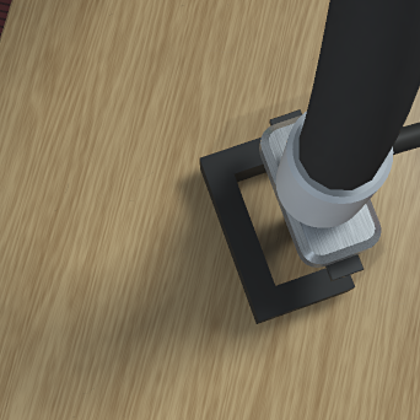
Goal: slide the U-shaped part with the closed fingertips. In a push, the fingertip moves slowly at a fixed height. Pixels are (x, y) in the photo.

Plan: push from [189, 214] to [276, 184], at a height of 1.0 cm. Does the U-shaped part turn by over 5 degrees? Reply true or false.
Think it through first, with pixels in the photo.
In the photo, it goes mostly right.
The center of mass is at [261, 229].
The push's line passes above the center of mass.
Pushing right, above the center of mass, turns it clockwise.
Answer: true
